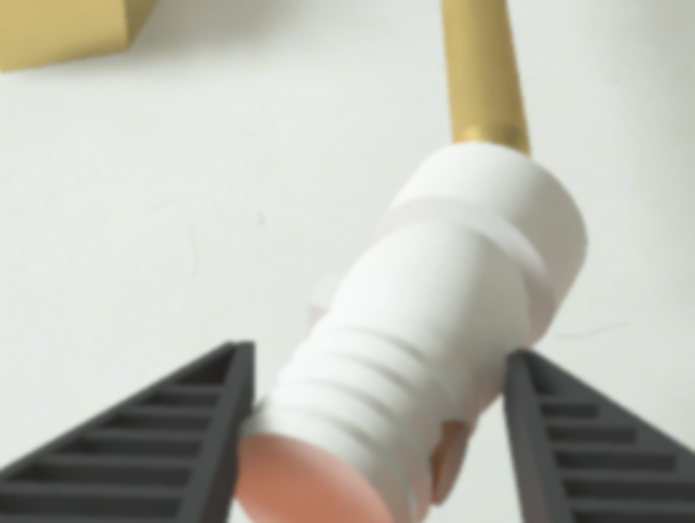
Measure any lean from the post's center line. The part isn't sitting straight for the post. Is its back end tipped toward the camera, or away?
Toward
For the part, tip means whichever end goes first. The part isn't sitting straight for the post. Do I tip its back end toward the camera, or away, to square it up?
Away
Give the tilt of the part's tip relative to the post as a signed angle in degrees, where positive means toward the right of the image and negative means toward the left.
+26°
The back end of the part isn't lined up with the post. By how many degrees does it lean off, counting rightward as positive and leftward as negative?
-26°
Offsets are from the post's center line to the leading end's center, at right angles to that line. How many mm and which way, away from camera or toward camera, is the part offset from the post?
4 mm toward the camera.
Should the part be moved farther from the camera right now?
Yes
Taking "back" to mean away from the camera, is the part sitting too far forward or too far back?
too far forward
